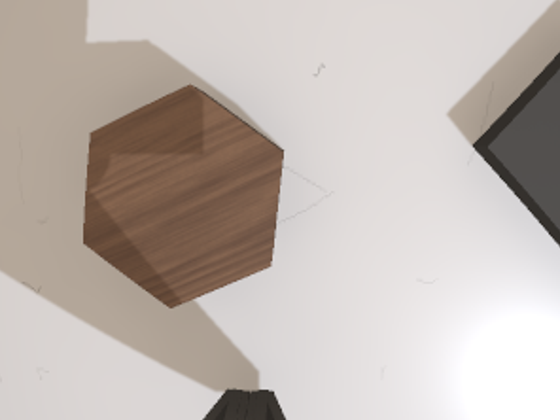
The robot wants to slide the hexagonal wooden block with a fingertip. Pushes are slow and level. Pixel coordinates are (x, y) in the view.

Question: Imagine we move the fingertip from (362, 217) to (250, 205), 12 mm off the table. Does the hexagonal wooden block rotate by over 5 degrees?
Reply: No

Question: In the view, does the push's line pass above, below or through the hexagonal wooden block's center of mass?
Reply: Through it
